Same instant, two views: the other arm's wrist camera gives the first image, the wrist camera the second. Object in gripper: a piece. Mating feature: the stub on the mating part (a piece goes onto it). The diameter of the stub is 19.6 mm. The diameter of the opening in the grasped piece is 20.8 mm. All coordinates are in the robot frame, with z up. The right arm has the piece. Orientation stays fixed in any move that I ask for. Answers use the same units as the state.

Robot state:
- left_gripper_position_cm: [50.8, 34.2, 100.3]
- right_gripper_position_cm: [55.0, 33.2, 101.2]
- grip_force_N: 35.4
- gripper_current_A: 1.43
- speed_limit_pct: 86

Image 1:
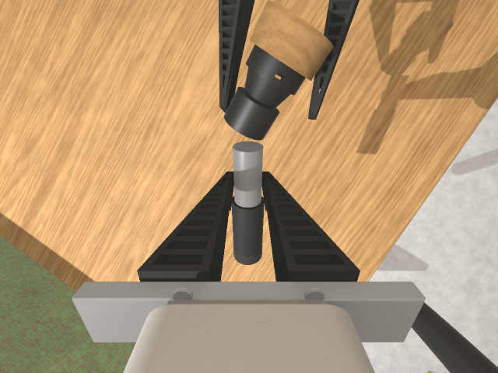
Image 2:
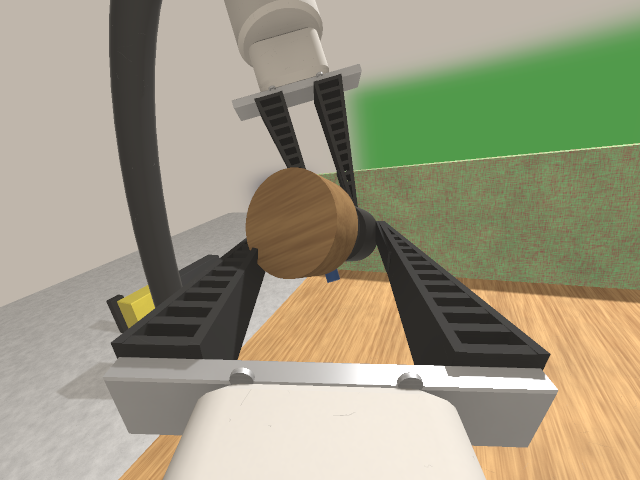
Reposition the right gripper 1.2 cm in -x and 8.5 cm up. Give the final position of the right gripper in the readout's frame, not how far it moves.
[53.8, 33.2, 109.7]
